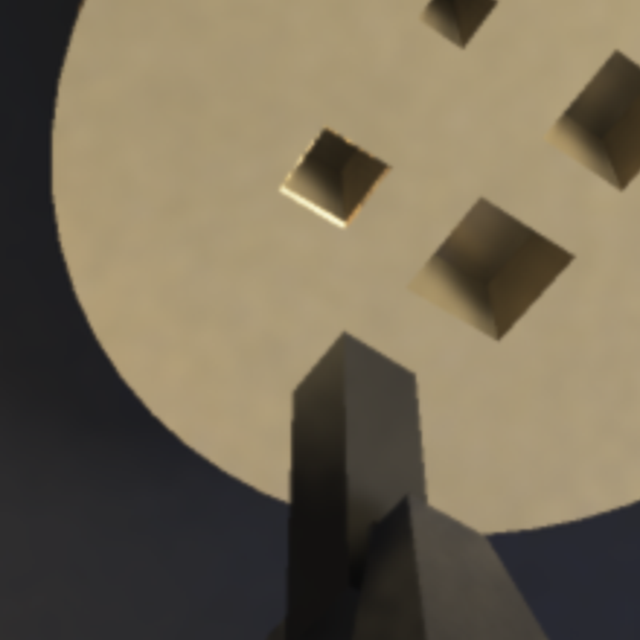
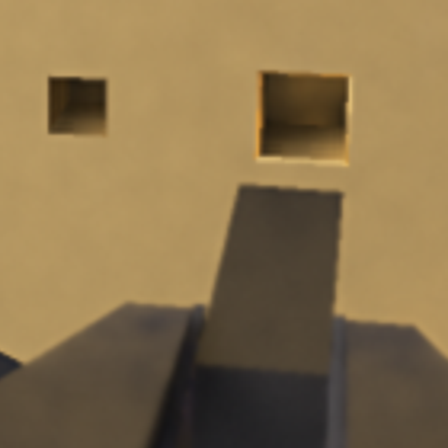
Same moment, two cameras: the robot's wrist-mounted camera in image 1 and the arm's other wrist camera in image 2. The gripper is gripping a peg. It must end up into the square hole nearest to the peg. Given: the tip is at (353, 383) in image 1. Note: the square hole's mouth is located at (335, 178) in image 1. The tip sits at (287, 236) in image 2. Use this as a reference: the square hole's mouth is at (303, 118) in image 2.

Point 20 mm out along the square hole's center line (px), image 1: (342, 283)
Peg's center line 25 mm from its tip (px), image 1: (359, 586)
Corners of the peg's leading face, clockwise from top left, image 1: (343, 330), (415, 374), (363, 432), (292, 391)
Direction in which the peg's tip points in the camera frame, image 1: [0.00, -0.68, 0.74]
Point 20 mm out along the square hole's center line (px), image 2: (294, 183)
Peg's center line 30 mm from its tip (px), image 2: (258, 426)
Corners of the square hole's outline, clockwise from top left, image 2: (261, 73), (349, 78), (344, 162), (258, 157)
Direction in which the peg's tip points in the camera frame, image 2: [0.11, -0.30, 0.95]
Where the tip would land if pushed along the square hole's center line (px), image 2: (305, 111)
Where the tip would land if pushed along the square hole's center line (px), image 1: (339, 182)
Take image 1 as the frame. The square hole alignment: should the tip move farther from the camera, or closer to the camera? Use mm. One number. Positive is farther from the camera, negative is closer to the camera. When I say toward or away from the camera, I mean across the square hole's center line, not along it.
-1
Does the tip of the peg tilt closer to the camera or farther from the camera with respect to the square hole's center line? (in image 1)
Farther
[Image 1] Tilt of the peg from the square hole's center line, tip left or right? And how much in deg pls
Right, 1°
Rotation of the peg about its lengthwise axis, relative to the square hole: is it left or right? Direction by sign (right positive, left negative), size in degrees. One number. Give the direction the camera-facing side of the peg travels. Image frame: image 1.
+1
